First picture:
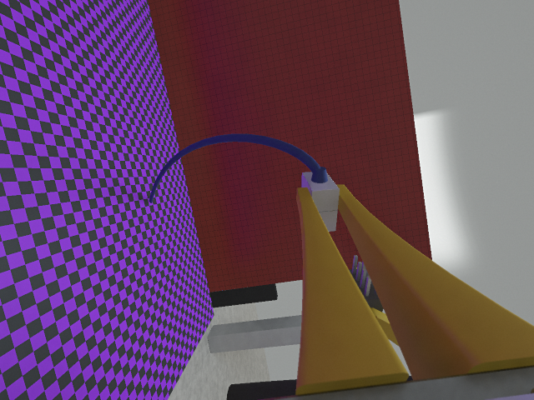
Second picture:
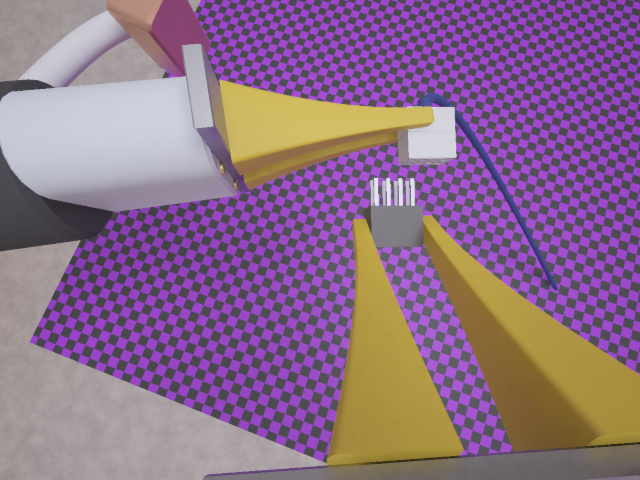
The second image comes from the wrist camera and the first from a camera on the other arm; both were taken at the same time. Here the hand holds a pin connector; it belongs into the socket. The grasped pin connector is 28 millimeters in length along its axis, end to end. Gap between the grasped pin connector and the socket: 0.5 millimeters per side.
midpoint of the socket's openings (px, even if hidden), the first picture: (317, 220)
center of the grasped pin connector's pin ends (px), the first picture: (367, 265)
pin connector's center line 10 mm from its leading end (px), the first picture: (364, 281)
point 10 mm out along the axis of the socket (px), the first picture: (316, 235)
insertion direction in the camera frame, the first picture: [-0.05, -0.88, -0.47]
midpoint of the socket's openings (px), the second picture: (426, 161)
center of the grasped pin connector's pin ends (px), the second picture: (391, 179)
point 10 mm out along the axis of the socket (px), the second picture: (427, 182)
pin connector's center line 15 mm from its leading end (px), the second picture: (392, 216)
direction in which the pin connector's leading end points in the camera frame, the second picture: [-0.02, -1.00, 0.01]
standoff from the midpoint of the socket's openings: 12 mm
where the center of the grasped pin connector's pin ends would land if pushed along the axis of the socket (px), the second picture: (390, 150)
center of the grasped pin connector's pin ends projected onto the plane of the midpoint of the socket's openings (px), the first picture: (371, 245)
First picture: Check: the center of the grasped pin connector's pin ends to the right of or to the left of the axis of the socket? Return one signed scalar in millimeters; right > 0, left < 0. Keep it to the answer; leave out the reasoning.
27
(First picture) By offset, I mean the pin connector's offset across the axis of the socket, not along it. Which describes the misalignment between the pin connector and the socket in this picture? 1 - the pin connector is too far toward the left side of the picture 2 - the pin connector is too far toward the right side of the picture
2
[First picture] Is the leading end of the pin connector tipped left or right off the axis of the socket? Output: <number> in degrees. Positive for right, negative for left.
0
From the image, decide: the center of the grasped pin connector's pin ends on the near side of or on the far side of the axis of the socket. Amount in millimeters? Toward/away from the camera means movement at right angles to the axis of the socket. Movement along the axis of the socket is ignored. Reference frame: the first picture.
16 mm to the near side
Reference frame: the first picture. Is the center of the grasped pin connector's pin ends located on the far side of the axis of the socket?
no
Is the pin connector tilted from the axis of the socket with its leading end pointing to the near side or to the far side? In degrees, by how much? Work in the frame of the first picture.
1° to the far side
